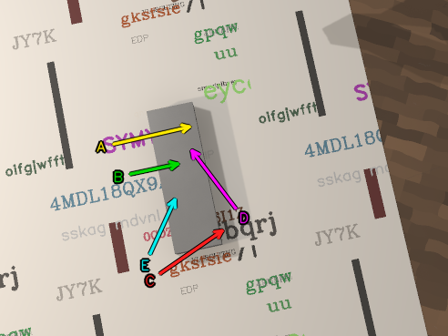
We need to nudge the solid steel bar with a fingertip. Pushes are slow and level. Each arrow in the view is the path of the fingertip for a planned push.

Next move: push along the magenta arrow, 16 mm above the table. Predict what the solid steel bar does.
It slides, and turns counterclockwise by about 10° (seen from above).

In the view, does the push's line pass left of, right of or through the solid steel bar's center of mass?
Right of it

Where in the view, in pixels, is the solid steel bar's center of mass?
[184, 178]

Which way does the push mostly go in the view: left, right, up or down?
up
